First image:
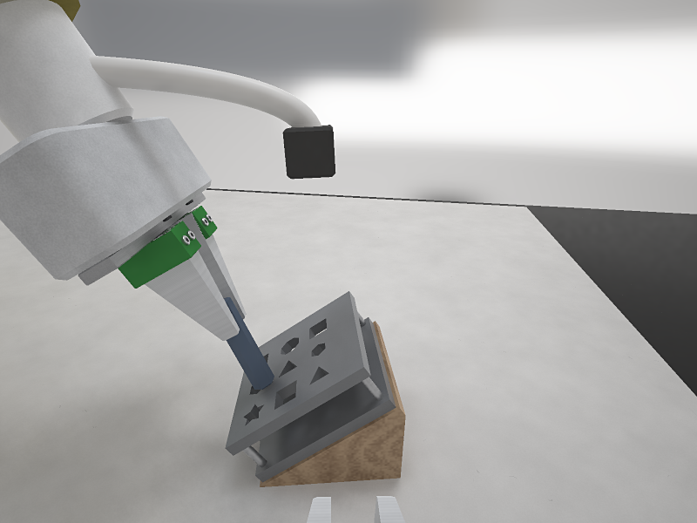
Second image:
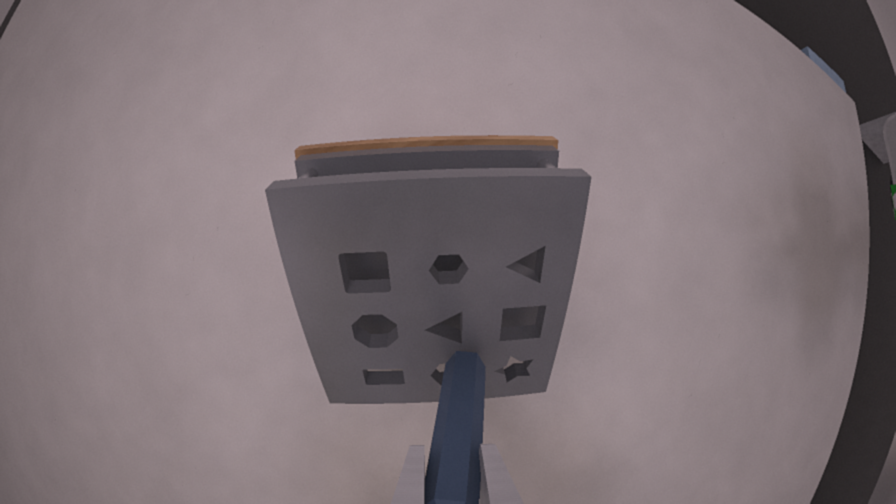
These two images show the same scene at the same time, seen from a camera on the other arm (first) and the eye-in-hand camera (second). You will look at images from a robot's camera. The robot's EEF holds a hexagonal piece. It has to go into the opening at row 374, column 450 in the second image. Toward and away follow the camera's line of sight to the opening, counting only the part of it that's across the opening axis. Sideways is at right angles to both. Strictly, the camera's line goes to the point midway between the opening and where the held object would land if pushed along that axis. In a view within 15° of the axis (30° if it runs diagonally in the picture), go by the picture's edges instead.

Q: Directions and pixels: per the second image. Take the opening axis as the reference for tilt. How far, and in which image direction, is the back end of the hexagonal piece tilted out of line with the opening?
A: 9° to the left
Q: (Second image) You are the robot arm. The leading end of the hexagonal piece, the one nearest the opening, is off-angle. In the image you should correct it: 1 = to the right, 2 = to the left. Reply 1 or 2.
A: 2
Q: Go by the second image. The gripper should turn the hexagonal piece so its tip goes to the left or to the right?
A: So the tip goes to the left.
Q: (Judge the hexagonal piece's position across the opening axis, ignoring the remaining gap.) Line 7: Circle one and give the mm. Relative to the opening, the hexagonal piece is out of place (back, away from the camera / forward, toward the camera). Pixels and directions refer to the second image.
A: Forward, toward the camera, 7.4 mm
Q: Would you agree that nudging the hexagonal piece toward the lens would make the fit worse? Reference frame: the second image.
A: Yes
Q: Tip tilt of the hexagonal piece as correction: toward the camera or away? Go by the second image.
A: As correction, the tip should be tilted 9° toward the camera.
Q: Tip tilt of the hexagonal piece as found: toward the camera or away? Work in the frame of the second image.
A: As found, the tip is tilted 9° away from the camera.
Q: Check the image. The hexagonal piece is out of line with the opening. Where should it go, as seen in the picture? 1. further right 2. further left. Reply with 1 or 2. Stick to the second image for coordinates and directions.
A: 2
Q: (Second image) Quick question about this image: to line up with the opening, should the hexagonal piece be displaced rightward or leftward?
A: It should be displaced leftward.
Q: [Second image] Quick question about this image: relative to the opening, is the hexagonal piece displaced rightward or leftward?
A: It's displaced rightward.
